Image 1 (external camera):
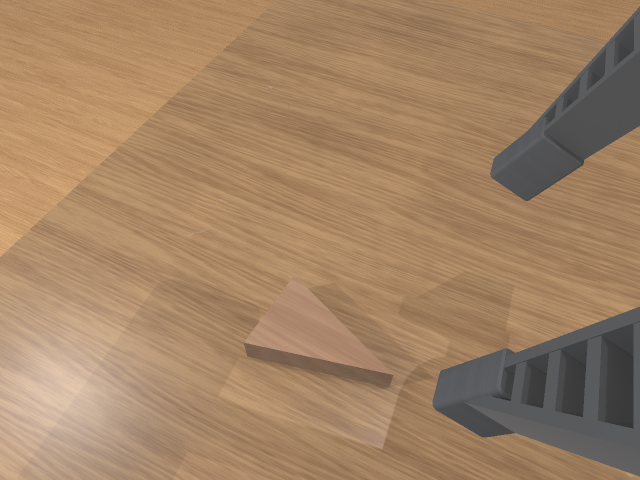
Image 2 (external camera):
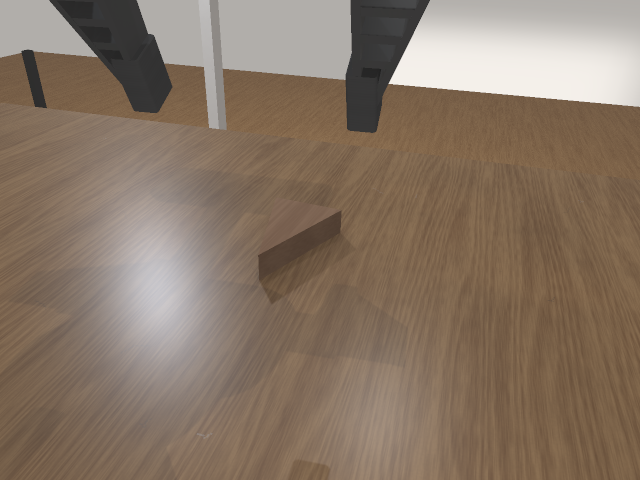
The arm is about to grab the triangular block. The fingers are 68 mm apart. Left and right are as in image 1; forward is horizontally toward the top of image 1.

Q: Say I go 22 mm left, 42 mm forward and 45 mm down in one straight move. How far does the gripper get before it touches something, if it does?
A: All the way
